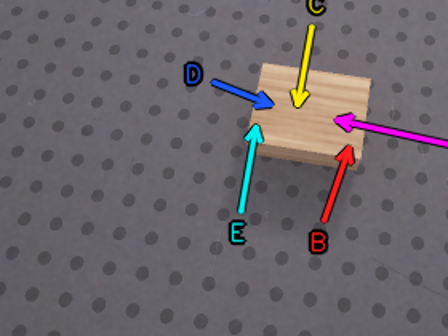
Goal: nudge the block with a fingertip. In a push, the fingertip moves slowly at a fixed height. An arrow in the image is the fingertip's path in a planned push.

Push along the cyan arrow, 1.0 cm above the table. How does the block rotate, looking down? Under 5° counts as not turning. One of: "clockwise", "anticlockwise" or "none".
clockwise
